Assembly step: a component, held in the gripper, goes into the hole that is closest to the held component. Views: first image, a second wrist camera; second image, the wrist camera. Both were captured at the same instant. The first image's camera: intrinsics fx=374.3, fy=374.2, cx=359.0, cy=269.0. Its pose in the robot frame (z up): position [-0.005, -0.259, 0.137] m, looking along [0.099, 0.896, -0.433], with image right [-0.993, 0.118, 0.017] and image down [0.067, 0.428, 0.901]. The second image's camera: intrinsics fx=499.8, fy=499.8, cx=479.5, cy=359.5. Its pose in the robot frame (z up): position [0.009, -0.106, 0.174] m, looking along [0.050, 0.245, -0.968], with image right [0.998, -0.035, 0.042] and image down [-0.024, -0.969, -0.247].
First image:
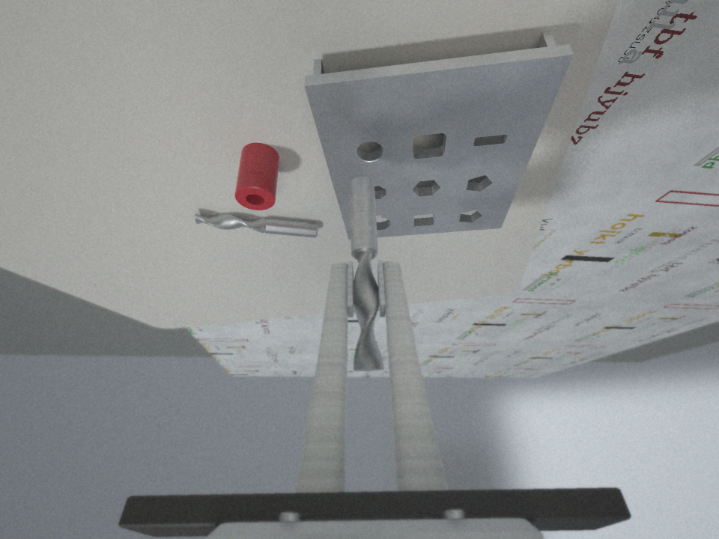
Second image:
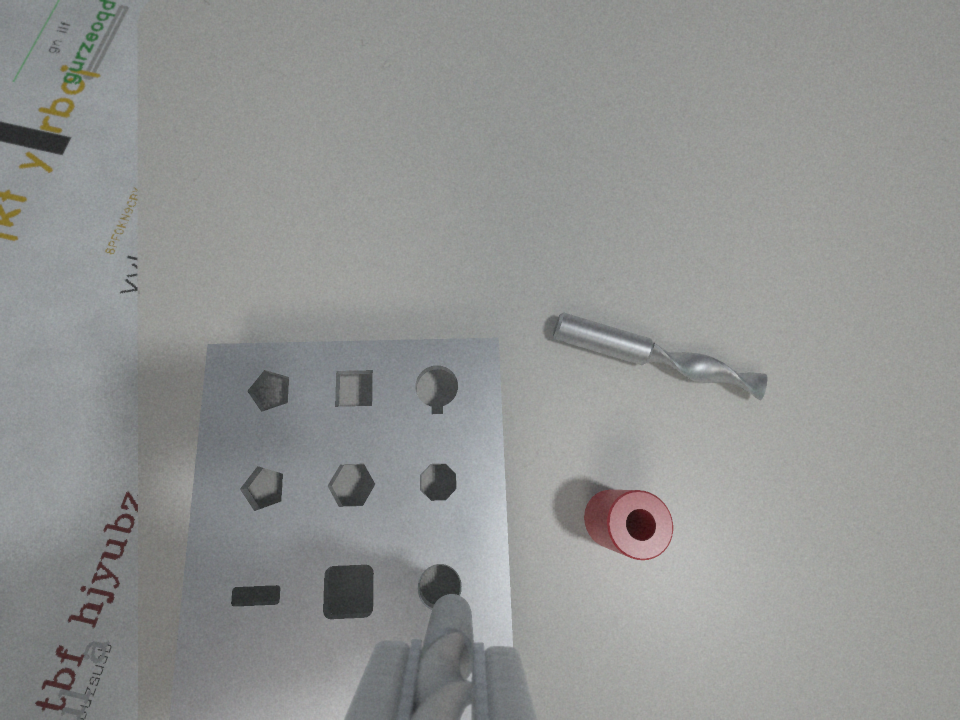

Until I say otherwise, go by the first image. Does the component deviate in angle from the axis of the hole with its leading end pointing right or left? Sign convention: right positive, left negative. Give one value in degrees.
0
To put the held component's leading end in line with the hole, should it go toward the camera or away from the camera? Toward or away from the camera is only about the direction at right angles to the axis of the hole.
Away
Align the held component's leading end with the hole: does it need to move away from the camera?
Yes
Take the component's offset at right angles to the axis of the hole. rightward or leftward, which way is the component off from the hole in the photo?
leftward
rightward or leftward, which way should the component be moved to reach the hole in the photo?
rightward
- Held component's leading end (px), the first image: (362, 182)
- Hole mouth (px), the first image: (369, 152)
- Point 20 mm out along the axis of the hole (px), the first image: (371, 188)
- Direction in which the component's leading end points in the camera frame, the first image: [-0.03, -0.91, 0.42]
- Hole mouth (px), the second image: (439, 587)
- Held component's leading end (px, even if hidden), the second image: (451, 615)
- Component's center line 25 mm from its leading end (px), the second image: (448, 644)
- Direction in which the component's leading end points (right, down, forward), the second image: [-0.03, 0.26, 0.97]
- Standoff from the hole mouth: 18.8 mm
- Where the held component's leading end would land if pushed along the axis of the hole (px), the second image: (452, 598)
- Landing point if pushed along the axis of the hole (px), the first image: (361, 147)
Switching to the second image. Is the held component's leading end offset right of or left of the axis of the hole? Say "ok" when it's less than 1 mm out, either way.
Right
